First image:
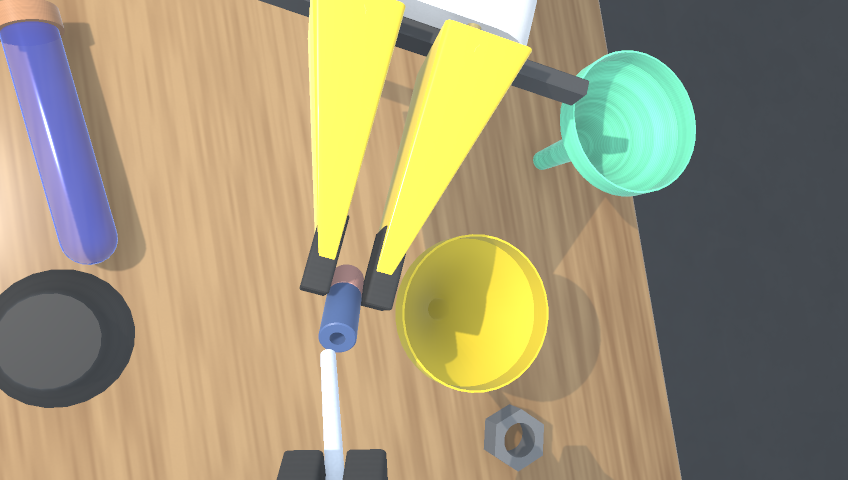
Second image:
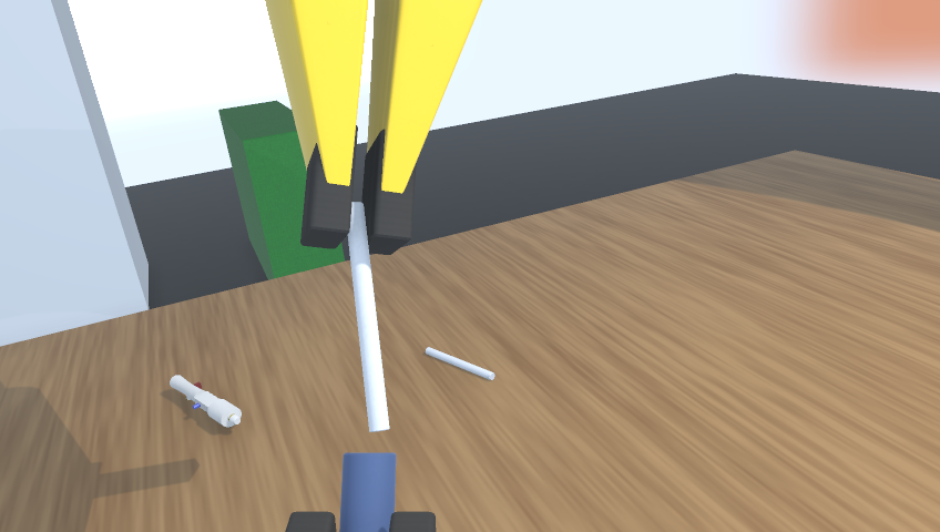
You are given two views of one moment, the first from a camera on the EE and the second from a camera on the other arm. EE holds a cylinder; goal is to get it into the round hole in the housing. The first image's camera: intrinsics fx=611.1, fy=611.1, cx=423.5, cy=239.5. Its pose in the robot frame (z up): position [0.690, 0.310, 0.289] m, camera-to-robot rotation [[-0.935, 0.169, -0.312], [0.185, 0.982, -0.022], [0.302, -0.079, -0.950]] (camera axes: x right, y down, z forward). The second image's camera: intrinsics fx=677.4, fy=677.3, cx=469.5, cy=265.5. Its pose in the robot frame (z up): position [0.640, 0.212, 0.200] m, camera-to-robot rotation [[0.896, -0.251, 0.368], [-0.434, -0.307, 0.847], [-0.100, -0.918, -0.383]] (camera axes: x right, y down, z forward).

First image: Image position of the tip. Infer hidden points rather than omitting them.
(328, 354)
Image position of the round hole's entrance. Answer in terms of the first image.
(337, 338)
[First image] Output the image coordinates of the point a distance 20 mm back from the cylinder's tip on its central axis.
(330, 405)
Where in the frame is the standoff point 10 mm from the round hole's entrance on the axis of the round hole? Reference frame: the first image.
(333, 362)
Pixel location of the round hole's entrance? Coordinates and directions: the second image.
(369, 452)
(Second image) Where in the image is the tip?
(379, 431)
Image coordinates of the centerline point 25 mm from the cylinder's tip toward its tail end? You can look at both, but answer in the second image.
(366, 316)
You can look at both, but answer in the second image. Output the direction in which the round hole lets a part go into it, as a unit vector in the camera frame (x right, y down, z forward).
[0.00, 0.97, -0.26]
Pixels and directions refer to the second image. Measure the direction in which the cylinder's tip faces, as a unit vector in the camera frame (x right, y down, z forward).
[0.14, 0.97, -0.20]
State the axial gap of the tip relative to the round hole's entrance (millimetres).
5
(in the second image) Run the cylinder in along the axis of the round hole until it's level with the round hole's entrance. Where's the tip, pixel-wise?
(378, 452)
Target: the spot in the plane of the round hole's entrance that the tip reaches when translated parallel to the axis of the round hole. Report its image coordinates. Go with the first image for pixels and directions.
(329, 344)
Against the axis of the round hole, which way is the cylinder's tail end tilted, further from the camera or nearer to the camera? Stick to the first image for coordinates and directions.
Nearer
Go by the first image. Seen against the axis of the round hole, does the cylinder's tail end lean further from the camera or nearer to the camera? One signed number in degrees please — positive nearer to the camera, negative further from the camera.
3
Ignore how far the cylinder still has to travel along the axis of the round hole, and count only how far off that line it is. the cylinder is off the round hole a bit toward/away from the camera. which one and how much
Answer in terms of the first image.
away, 2 mm
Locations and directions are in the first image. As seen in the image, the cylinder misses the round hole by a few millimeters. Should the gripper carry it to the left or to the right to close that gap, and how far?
To the right, 2 mm
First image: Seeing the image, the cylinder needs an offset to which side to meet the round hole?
The right
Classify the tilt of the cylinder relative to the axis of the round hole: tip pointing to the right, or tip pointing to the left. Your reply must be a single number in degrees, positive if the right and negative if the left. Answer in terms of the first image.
-9
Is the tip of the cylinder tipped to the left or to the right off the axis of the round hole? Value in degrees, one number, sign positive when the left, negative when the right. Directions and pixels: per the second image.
-9
